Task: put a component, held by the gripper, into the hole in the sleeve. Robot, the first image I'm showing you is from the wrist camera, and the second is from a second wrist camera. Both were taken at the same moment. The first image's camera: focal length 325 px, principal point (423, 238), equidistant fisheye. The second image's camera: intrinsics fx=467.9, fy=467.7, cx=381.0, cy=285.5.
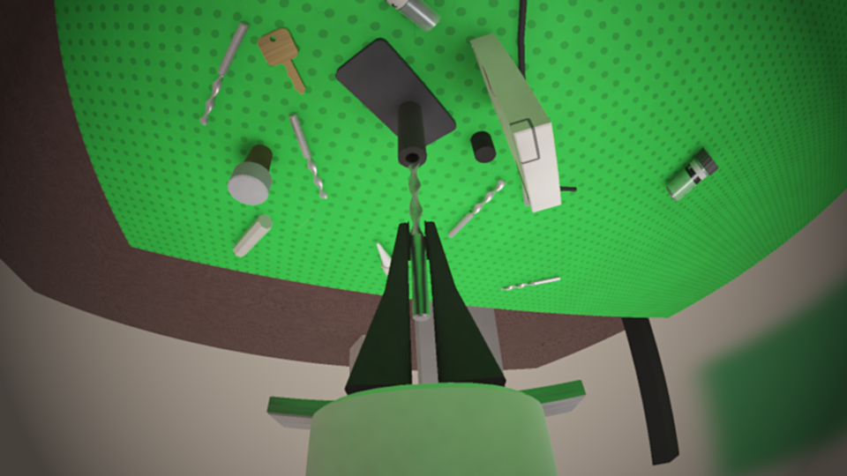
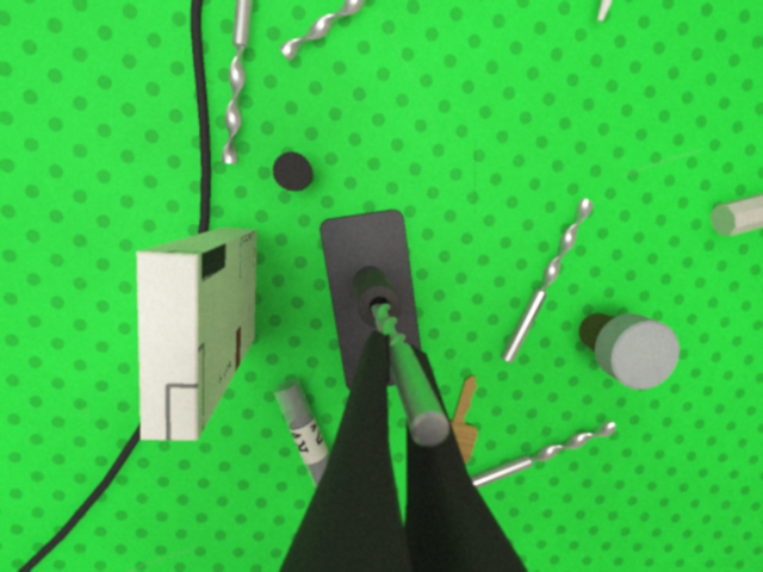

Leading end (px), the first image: (413, 165)
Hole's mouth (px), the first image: (412, 158)
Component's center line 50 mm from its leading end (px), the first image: (417, 239)
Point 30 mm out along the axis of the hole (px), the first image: (414, 197)
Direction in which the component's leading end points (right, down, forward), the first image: [-0.05, -0.82, 0.58]
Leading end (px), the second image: (380, 308)
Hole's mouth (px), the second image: (379, 306)
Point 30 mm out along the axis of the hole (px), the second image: (389, 328)
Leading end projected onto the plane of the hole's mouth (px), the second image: (379, 304)
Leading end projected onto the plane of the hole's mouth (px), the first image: (413, 159)
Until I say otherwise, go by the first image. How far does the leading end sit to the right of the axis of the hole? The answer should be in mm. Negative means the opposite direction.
0.6
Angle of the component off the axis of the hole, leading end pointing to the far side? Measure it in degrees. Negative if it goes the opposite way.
0.8
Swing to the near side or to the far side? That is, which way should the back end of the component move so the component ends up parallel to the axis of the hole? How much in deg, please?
Far side, 0.8°
